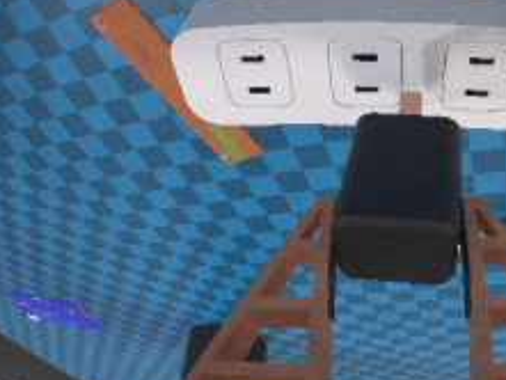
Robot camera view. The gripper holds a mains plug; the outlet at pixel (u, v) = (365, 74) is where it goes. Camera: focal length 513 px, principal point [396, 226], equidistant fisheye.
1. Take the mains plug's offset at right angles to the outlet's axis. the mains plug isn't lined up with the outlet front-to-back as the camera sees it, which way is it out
back, away from the camera

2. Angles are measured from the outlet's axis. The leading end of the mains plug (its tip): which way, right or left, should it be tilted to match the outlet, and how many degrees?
Left, 4°

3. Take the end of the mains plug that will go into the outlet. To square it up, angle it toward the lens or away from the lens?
Toward the lens

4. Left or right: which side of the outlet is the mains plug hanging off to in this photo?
right
